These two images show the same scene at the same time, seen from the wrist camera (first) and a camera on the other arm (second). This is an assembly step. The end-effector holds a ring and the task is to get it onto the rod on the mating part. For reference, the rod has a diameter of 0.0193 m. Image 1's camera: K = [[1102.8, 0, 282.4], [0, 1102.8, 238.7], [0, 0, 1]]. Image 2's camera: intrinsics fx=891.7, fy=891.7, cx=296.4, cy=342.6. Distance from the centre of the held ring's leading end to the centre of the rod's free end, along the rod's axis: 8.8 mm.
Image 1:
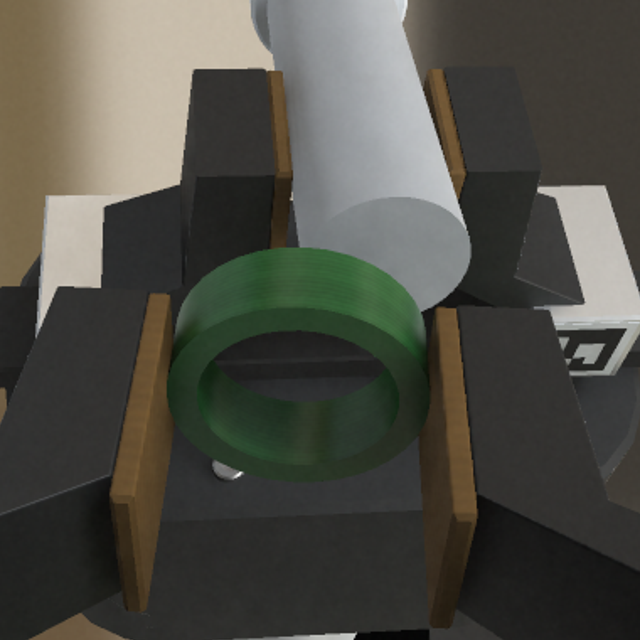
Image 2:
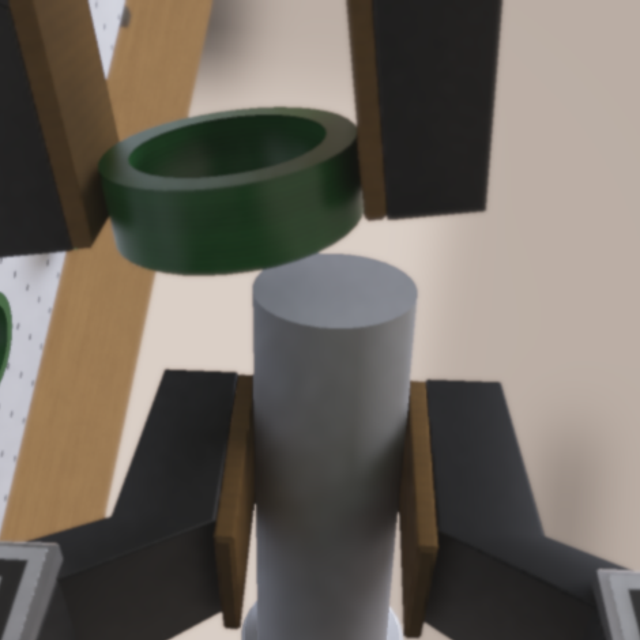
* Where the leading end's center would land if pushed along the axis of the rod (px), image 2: (241, 295)
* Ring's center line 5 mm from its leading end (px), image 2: (233, 179)
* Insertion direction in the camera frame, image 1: [-0.08, -0.66, 0.74]
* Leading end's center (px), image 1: (300, 338)
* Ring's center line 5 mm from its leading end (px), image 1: (299, 373)
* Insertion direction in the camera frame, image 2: [-0.01, 0.86, 0.51]
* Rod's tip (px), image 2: (334, 287)
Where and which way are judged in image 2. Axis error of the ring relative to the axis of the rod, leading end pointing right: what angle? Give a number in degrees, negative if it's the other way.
7
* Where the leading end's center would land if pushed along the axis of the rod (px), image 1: (293, 282)
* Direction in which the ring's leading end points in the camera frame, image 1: [0.05, -0.65, 0.76]
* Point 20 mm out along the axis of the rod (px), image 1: (417, 397)
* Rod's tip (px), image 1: (387, 262)
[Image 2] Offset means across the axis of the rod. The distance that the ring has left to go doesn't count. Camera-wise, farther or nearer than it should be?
Nearer
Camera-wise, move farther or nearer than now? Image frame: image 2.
Farther
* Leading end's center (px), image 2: (240, 223)
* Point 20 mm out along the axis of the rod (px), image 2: (341, 116)
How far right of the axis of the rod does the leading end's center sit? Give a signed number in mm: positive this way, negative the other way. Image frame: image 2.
-10.7
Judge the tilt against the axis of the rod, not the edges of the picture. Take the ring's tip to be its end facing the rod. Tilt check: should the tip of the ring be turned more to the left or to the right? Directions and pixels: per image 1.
left
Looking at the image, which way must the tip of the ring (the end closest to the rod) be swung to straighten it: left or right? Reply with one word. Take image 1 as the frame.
left
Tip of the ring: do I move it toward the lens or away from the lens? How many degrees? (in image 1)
Toward the lens, 2°
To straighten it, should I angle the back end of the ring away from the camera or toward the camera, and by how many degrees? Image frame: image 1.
Away from the camera, 2 degrees
